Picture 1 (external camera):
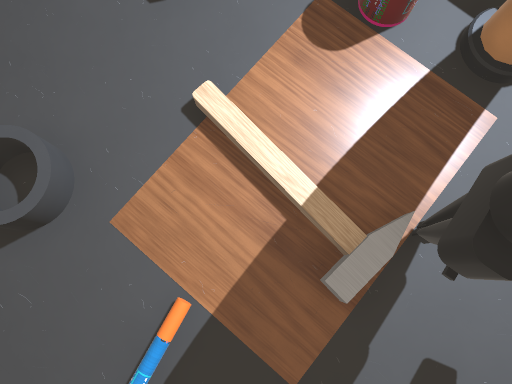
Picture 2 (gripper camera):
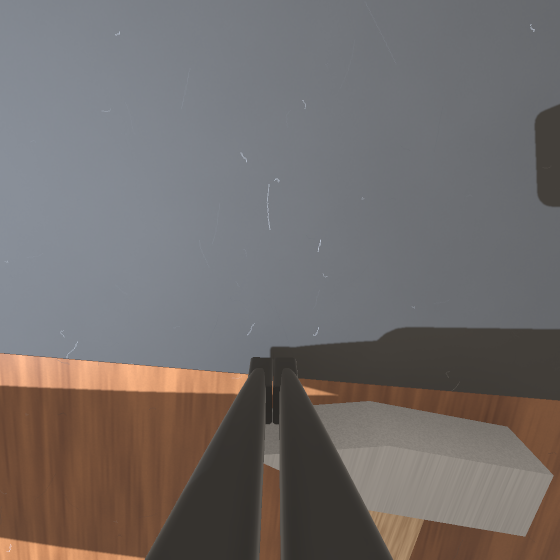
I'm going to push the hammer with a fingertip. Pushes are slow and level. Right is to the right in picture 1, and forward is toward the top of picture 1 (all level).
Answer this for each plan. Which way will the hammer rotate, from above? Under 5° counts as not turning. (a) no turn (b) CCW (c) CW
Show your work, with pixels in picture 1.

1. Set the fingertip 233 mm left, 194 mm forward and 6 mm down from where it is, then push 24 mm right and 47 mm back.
Center of mass: (352, 246)
Path: (206, 68) to (226, 105)
Looking along the push, its line passes 46 mm right of the center of mass.
The fingertip meets that side 65° from head-on, so it slides along it, and the force ends up near the center of mass.
Answer: a
